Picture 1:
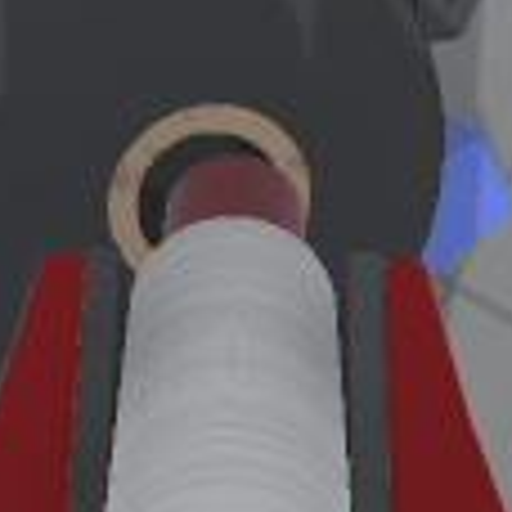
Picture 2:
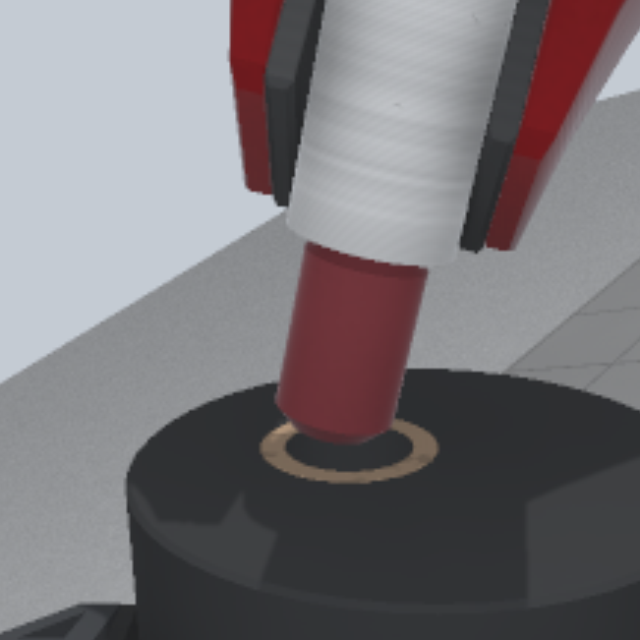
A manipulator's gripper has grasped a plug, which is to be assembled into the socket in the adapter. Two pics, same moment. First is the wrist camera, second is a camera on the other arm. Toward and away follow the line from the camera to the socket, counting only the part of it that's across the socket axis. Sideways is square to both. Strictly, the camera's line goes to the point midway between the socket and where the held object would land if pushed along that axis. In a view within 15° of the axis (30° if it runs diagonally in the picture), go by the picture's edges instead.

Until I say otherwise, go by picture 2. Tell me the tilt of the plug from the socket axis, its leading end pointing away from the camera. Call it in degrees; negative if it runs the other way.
0
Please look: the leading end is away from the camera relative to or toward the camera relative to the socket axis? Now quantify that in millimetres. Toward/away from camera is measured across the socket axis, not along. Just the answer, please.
0 mm
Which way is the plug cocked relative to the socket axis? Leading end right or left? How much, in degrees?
Left, 12 degrees
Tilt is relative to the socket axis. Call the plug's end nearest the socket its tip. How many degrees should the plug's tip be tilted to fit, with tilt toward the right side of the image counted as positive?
12°
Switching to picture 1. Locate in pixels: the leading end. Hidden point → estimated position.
(235, 210)
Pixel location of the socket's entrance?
(209, 201)
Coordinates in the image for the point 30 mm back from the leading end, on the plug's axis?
(229, 456)
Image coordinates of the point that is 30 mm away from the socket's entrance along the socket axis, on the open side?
(316, 422)
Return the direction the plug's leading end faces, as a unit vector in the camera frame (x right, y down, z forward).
[0.01, -0.26, 0.96]
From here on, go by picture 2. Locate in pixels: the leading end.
(331, 427)
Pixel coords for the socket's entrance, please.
(349, 446)
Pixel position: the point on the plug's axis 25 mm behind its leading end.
(406, 69)
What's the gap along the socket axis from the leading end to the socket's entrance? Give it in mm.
1 mm
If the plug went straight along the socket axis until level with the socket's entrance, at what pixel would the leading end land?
(331, 444)
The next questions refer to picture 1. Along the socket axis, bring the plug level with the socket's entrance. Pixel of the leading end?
(230, 202)
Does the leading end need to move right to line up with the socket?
No
